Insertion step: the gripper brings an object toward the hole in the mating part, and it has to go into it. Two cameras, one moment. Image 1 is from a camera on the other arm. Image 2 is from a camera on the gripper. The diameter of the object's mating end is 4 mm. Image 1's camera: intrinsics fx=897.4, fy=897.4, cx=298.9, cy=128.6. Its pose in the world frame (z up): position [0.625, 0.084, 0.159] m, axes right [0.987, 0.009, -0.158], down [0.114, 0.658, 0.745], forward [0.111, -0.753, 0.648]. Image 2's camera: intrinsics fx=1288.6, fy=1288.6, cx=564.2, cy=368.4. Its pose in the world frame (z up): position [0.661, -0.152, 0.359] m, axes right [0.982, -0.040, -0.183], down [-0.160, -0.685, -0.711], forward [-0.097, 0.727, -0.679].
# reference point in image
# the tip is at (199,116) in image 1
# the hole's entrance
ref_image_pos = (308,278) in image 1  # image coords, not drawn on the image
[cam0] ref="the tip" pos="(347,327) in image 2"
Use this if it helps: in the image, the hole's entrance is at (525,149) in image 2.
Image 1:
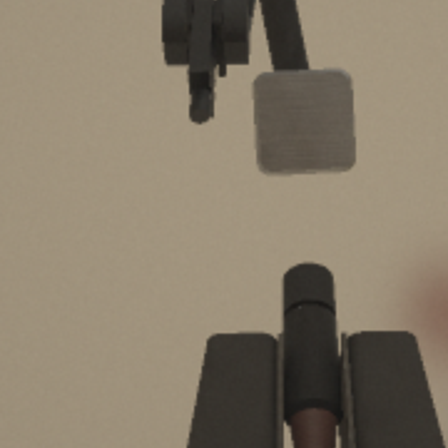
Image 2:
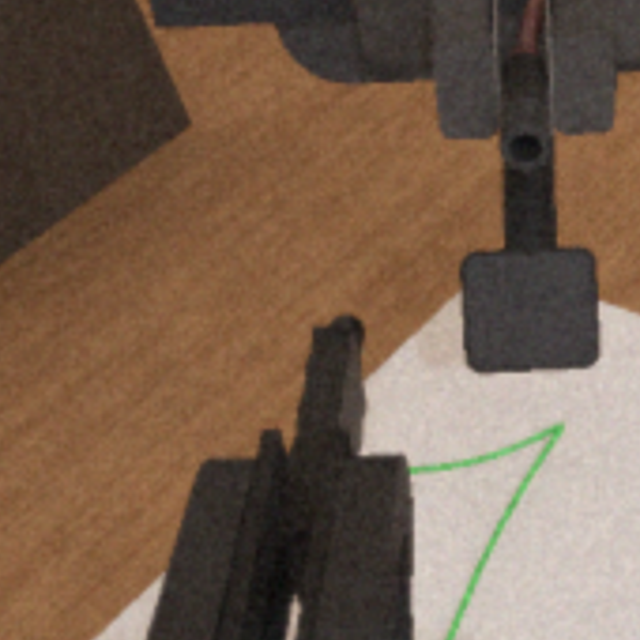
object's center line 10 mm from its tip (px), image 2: (336,392)
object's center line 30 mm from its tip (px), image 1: (205,24)
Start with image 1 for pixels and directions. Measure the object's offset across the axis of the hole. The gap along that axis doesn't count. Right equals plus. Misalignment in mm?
-18.9 mm
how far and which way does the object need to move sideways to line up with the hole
18.9 mm right
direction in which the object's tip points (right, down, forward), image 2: [-0.01, -0.70, 0.72]
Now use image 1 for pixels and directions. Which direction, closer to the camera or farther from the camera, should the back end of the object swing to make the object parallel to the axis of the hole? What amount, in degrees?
farther, 4.6°
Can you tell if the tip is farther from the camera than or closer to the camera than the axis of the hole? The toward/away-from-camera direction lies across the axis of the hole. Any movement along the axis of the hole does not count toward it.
farther
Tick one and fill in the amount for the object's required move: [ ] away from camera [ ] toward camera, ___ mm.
Toward camera, 7.5 mm
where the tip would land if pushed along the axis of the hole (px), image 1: (176,309)
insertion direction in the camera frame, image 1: [0.02, 0.61, -0.80]
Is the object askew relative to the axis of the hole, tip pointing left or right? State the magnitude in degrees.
right, 1.2°
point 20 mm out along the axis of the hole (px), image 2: (526,227)
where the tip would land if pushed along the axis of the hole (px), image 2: (383,114)
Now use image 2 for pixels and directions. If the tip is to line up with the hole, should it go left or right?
right
